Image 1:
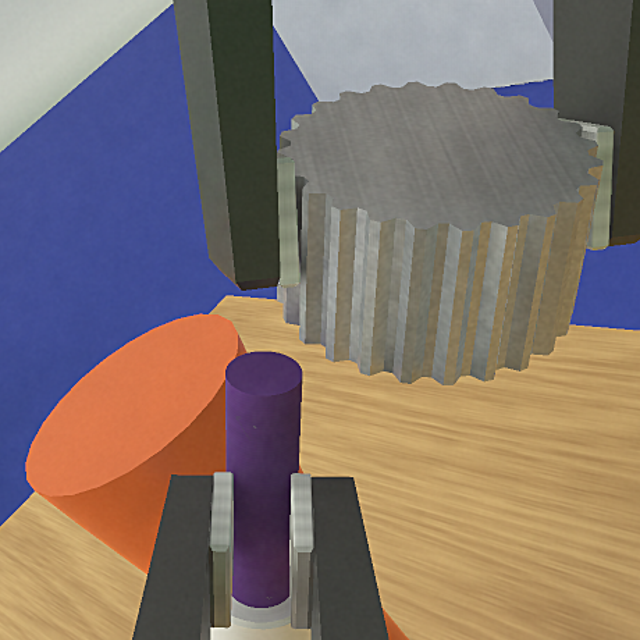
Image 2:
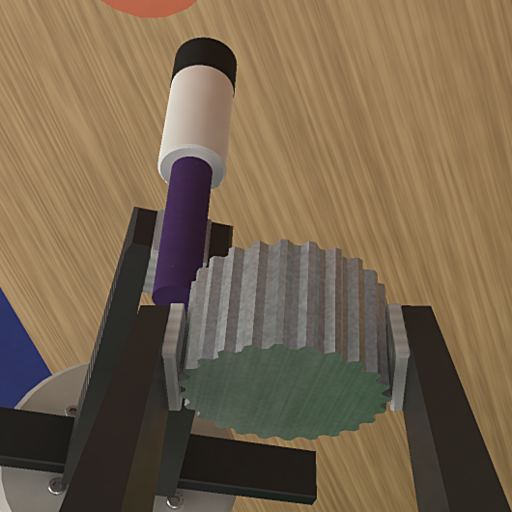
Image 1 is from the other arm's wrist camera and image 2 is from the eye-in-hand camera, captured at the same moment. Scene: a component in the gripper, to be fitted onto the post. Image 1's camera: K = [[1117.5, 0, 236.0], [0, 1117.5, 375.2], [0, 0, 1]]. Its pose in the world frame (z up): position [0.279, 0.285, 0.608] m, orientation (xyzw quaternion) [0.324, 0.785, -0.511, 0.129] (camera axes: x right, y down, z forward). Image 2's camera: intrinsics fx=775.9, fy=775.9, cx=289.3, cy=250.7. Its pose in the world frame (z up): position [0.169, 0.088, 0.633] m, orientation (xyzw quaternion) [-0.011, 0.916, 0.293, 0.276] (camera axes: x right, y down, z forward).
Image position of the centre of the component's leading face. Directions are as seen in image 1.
(422,294)

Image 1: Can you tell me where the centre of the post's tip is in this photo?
(263,372)

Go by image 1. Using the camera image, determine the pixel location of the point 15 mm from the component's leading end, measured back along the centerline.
(433,184)

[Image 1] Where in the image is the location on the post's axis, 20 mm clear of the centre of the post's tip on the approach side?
(266,217)

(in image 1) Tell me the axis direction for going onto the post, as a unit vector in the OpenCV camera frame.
[0.00, 0.81, 0.58]

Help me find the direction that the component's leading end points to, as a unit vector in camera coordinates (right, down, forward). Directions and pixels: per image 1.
[0.02, 0.78, 0.62]

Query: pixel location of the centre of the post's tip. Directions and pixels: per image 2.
(175,299)

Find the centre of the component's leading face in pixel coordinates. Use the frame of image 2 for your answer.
(288,298)

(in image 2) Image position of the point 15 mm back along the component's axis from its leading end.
(284,373)

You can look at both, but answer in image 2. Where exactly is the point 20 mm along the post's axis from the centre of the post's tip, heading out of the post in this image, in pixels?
(163,393)

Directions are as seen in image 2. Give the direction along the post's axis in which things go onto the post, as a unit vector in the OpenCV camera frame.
[0.01, -0.77, 0.63]

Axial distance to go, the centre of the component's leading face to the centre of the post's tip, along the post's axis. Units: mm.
3.8 mm

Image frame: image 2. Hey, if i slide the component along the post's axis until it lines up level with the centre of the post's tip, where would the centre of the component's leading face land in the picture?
(288,282)

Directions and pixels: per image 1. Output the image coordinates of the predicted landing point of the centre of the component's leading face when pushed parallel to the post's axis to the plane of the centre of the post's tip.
(419,320)

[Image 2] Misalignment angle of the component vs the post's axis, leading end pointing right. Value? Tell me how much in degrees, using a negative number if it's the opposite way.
+1.4

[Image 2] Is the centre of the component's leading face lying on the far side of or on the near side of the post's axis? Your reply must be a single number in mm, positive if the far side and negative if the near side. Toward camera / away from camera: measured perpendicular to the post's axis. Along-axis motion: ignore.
-8.0

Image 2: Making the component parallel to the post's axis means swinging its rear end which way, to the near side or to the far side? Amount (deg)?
Near side, 2.6°

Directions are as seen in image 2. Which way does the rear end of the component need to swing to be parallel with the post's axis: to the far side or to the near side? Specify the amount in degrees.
Near side, 2.6°
